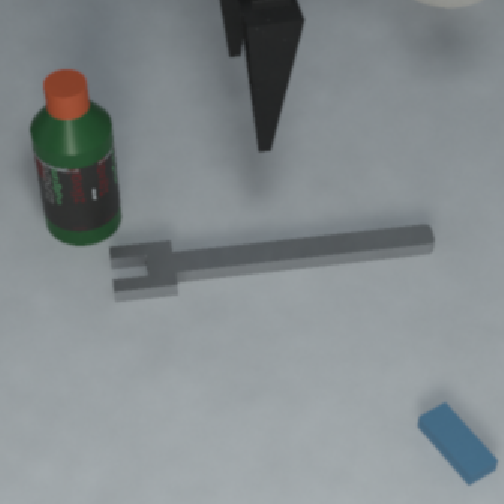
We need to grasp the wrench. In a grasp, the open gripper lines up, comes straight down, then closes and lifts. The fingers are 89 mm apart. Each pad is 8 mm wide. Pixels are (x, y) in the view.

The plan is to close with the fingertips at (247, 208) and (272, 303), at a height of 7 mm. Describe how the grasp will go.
It's held firmly, and lifts cleanly.
